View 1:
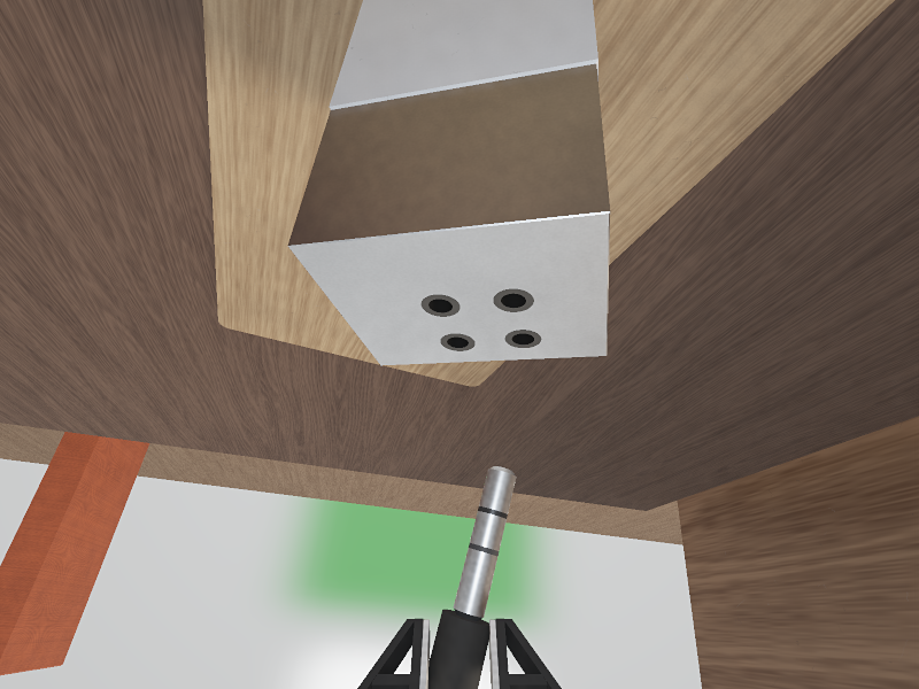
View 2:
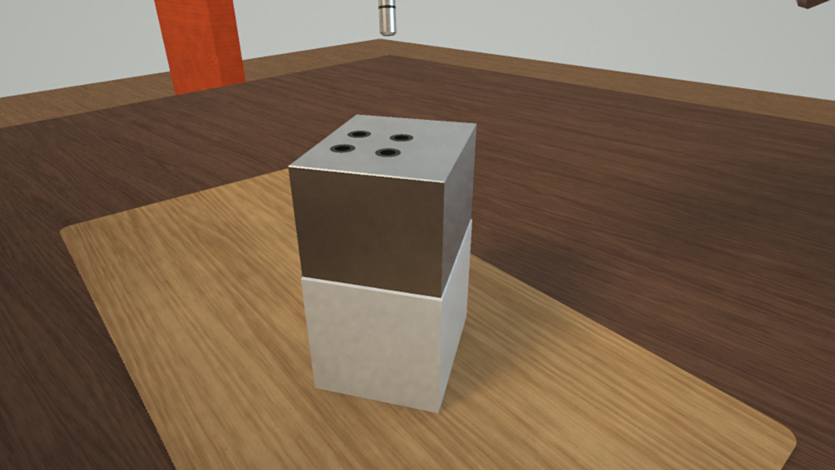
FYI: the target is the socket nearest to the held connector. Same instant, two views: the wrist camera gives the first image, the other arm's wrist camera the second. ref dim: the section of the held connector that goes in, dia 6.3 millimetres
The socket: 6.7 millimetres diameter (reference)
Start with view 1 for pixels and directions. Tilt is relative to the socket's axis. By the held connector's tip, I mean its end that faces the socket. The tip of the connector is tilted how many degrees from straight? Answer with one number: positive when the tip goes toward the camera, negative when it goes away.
+7.3°
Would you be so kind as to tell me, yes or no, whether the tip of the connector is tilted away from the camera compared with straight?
No
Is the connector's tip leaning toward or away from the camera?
It's leaning toward the camera.
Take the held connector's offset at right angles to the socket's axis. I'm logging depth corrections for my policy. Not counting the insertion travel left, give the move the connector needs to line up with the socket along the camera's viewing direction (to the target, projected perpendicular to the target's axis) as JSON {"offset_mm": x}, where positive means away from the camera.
{"offset_mm": 1}
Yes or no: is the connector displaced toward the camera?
Yes
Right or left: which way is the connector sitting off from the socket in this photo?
left
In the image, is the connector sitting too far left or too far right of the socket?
Left
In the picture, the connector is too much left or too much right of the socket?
Too much left
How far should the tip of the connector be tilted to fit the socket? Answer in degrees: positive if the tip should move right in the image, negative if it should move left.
-11.7°
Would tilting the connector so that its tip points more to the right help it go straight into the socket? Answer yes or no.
no
